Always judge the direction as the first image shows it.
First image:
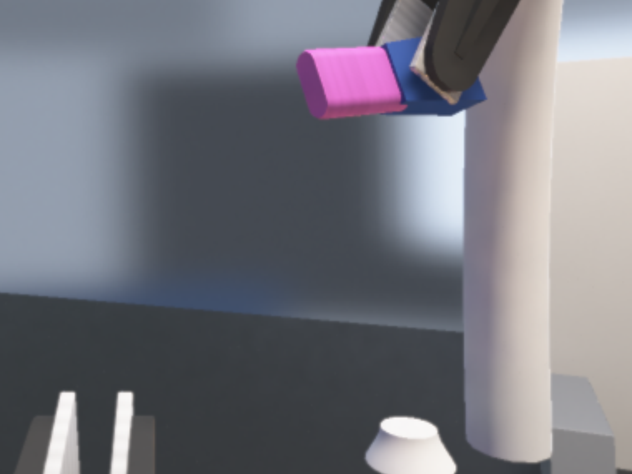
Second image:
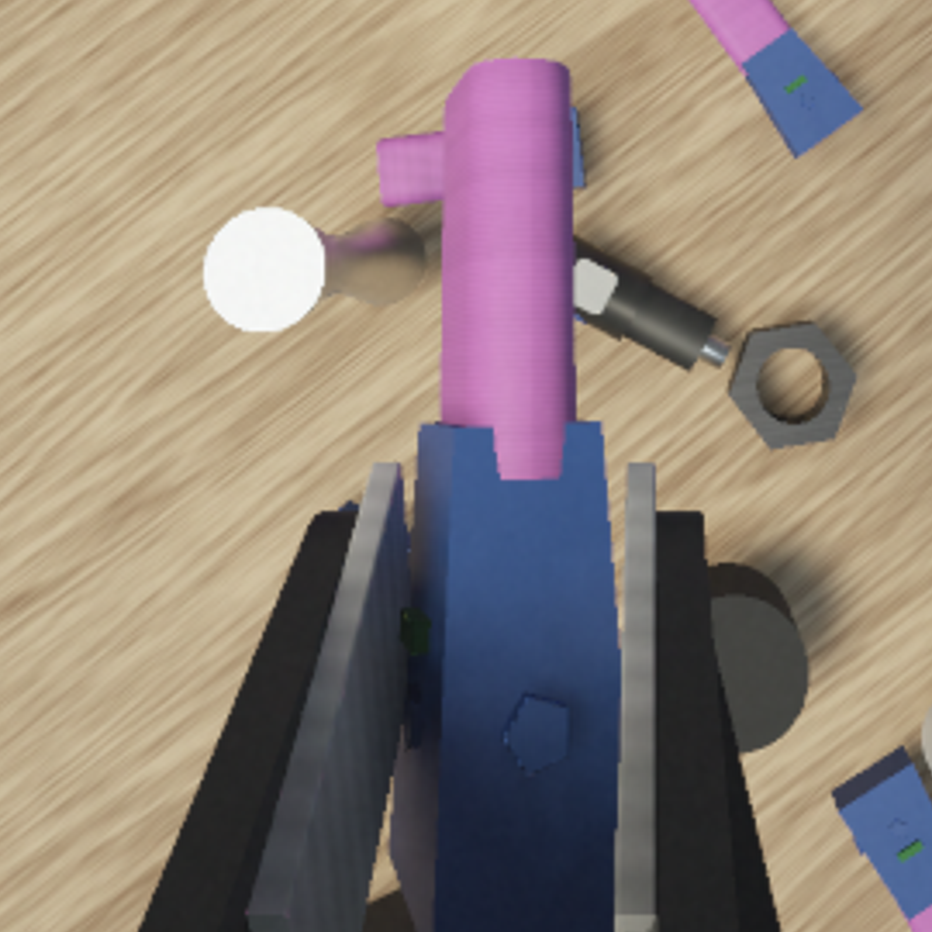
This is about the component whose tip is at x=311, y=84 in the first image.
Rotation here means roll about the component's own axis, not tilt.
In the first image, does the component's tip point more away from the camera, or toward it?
toward
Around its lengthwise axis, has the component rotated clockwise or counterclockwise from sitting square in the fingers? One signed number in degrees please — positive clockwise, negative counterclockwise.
-17
